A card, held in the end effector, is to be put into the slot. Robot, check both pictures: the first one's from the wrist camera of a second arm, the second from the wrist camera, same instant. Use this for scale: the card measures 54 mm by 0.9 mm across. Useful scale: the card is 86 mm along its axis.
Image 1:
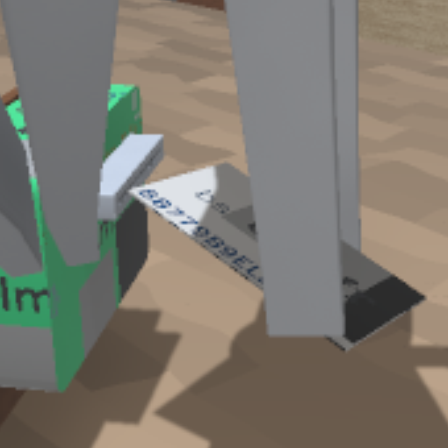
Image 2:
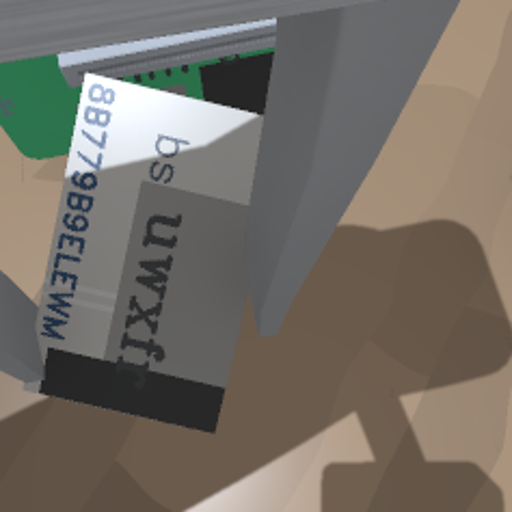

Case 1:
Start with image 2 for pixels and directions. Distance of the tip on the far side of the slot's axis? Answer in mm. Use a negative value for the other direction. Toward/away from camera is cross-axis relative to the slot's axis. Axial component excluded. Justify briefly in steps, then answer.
Image 2: tip at (188, 97), slot at (178, 55)
Image 1: tip at (180, 175), slot at (141, 174)
Let g be the gap along the axis, d the offset away from image 2's camera, and s the offset to the right in image 2
s ≈ 0.0 mm
In image 2 it looks 10.2 mm out along the axis: 0.76 g + 0.65 d = 10.2
In image 1 it looks -0.1 mm across the axis (down is positive): 0.94 d - 0.35 s = -0.1
Solving: g = 13.5 mm, d = -0.1 mm
Final answer: -0.1
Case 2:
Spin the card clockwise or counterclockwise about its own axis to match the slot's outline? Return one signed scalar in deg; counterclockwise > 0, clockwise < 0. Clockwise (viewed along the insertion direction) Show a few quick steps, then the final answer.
Across its tip, its midline runs from (91, 73) to (283, 120)
Matched to the slot, that would run from (92, 75) to (284, 119)
So it's rolled about 3° clockwise
Final answer: +3
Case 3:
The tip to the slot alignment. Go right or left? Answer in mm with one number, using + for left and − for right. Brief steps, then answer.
Tip at (188, 97), slot at (178, 55)
Gap along the axis ≈ 13.5 mm
Pushed straight in, it lands at (179, 54)
Its miss has a component of 0.2 px right
Scale that way ≈ 3.76 px/mm
Offset = 0.2 / 3.76 = 0.1 mm
Final answer: +0.1
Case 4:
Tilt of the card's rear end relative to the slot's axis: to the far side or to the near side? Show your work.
If it were straight, the card would be seen about 53° from end-on
It's seen about 77° from end-on
Its rear end leans 77 - 53 = 24° to the far side, so its tip points to the near side
Final answer: Far side
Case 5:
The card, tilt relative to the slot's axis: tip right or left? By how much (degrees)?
25 degrees right
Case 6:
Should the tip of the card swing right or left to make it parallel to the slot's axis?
Left
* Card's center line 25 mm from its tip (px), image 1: (235, 215)
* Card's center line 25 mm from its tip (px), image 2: (167, 192)
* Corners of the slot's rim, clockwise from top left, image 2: (80, 72), (276, 33), (276, 37), (82, 76)
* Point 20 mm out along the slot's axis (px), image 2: (192, 118)
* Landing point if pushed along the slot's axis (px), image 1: (141, 174)
